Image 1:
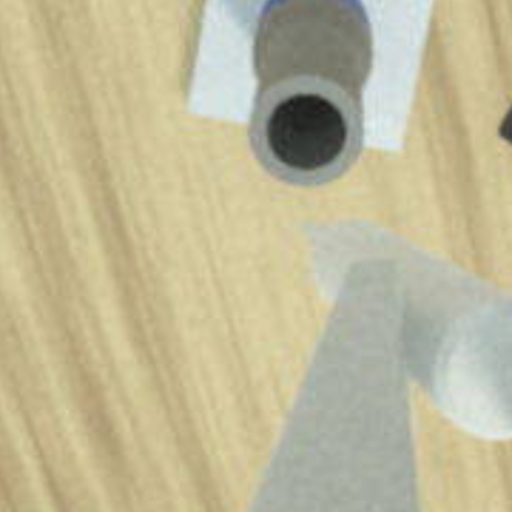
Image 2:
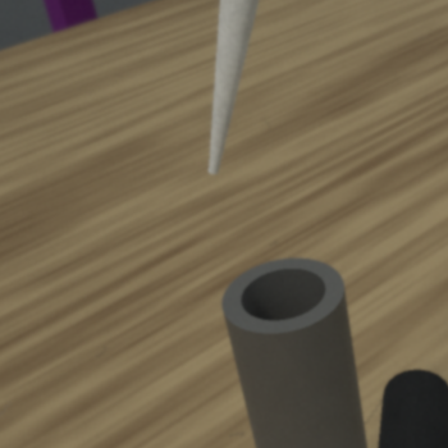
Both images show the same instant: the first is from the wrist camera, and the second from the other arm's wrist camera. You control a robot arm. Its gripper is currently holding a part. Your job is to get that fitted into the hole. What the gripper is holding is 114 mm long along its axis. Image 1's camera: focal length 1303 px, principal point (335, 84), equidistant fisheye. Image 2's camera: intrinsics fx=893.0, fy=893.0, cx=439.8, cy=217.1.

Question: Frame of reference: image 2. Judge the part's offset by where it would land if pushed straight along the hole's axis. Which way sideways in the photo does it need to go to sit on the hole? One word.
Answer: right
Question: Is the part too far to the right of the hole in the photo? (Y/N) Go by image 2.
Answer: N
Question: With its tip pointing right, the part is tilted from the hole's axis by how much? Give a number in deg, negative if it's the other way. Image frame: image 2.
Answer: -17
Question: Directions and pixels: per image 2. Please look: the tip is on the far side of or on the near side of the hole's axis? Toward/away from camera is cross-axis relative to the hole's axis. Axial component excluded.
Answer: Near side
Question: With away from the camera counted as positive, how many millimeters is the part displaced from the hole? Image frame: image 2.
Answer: -2.3 mm
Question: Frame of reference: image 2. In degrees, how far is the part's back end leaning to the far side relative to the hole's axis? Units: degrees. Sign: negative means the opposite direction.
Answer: -5
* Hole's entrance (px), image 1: (306, 132)
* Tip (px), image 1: (303, 225)
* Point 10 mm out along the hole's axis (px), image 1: (305, 148)
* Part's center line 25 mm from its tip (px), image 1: (327, 243)
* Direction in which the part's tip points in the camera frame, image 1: [-0.17, 0.00, 0.99]
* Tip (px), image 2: (213, 171)
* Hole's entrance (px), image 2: (283, 293)
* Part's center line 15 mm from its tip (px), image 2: (226, 88)
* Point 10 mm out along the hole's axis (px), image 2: (274, 248)
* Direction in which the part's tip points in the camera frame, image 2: [-0.26, 0.81, 0.53]
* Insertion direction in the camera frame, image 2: [0.06, 0.84, 0.54]
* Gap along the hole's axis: 28.2 mm
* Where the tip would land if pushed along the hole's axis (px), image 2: (244, 309)
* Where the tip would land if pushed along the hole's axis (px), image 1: (307, 170)
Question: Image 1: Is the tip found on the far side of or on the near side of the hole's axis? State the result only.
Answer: Far side
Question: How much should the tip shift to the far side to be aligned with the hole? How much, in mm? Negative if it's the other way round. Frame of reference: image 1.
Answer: -7.6
